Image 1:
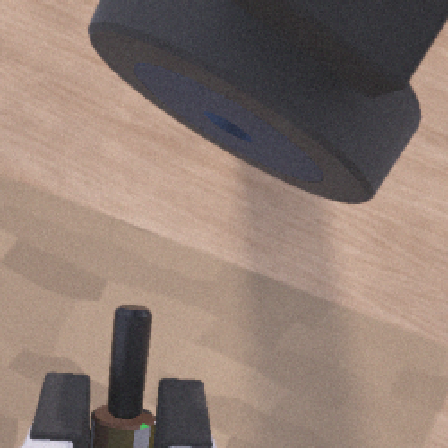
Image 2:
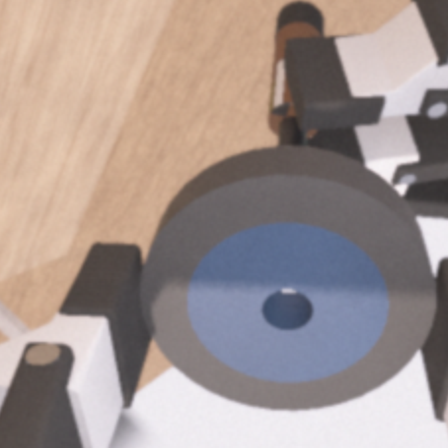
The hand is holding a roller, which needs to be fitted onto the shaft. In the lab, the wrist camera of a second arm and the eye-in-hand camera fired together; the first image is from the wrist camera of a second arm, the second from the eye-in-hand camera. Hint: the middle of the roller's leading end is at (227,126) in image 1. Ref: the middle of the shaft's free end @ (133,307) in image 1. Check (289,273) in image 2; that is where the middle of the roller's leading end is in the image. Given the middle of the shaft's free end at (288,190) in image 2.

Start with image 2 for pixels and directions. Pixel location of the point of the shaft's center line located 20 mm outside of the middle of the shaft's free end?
(283,258)

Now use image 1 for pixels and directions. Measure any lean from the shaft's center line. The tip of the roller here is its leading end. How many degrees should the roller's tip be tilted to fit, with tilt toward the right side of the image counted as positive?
23°

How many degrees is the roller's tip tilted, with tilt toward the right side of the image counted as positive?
-23°

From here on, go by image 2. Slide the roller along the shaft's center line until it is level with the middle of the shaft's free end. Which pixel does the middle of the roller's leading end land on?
(296,152)

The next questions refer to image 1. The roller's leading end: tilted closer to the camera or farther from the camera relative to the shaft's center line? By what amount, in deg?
closer, 3°

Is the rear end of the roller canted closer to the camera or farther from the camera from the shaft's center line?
farther

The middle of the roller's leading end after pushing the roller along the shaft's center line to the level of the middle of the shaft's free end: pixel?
(201,314)

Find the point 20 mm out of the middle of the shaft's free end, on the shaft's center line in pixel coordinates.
(144,195)

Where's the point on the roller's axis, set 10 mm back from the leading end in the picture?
(260,66)

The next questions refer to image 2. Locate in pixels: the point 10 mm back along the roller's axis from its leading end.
(287,303)

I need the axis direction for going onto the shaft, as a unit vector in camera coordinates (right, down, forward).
[0.06, -0.88, 0.47]

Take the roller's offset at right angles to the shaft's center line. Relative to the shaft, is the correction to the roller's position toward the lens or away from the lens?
Away from the lens

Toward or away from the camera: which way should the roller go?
Away from the camera
